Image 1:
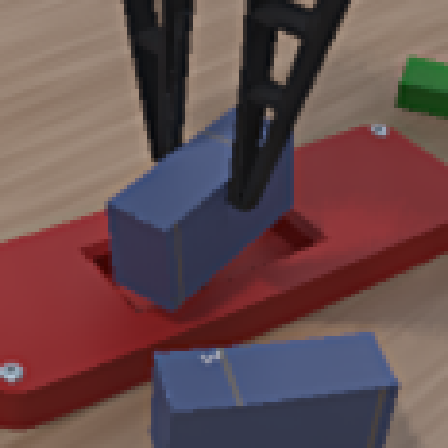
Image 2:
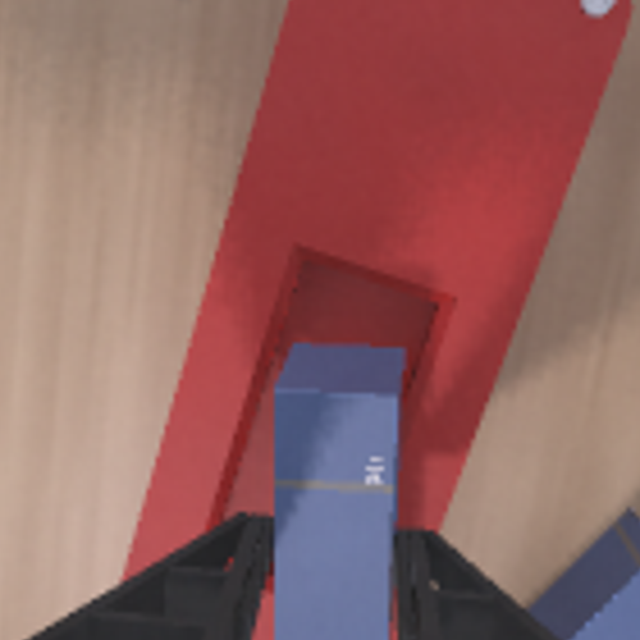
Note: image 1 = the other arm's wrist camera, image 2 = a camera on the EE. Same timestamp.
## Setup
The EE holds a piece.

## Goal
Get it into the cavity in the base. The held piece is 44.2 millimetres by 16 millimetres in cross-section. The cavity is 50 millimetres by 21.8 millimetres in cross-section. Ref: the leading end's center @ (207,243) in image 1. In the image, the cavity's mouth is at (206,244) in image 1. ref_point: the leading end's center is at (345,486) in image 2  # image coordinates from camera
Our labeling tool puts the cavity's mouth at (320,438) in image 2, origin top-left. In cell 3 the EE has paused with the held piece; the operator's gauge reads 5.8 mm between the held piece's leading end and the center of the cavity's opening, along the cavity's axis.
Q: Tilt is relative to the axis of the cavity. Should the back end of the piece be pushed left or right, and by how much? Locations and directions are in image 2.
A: Right, 3°

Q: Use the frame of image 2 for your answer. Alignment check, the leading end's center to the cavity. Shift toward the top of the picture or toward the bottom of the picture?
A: up

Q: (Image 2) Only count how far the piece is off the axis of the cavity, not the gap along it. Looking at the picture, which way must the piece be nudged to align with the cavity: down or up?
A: Up

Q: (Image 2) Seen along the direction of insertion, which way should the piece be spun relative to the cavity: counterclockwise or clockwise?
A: It should be spun clockwise.

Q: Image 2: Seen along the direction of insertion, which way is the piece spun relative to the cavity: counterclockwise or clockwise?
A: It's spun counterclockwise.

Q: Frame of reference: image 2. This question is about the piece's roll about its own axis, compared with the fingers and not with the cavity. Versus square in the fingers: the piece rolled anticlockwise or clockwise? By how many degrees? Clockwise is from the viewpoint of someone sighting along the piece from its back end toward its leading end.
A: 4° anticlockwise

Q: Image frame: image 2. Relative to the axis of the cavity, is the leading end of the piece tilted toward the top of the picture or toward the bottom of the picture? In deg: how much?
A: 7° up

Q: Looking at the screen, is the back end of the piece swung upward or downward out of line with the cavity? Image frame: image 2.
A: downward
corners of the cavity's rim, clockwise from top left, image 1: (89,251), (263,192), (318,237), (141,305)
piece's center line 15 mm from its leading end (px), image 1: (204,190)
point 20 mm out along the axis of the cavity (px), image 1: (213,173)
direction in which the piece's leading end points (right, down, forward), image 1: [0.02, 0.86, 0.51]
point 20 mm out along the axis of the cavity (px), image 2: (314,472)
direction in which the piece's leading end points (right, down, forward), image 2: [0.12, -0.40, 0.91]
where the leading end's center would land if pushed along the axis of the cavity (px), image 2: (345,476)
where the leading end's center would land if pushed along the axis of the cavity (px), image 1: (205,264)
